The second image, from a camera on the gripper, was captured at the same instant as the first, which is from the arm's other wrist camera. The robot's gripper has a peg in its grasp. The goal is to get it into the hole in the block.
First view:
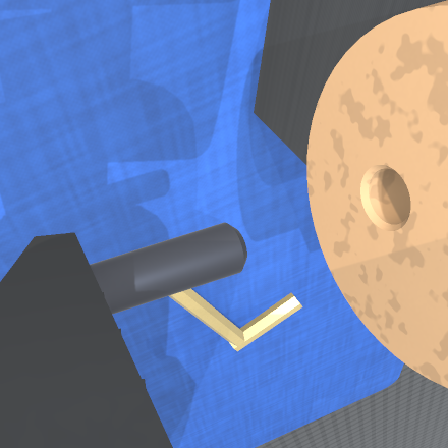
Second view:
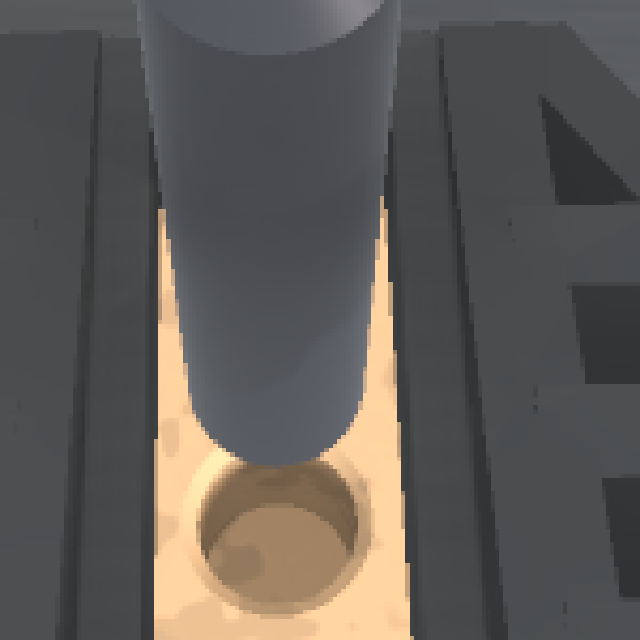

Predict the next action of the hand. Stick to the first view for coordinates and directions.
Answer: It's lined up and straight, so guide it straight in.
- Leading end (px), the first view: (237, 245)
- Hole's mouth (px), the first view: (384, 198)
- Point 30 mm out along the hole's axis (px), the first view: (200, 258)
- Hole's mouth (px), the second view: (277, 520)
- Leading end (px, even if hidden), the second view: (276, 388)
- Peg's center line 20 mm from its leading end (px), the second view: (273, 221)
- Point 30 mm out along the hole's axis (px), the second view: (273, 348)
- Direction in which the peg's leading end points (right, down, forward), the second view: [-0.02, 0.40, 0.91]
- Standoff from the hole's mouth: 24.2 mm
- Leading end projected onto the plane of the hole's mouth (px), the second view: (279, 519)
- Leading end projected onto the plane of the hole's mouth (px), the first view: (384, 197)

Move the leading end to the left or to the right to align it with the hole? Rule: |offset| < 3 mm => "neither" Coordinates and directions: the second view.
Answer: neither

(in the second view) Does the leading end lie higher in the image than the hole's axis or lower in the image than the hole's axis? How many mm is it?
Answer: 0.0 mm
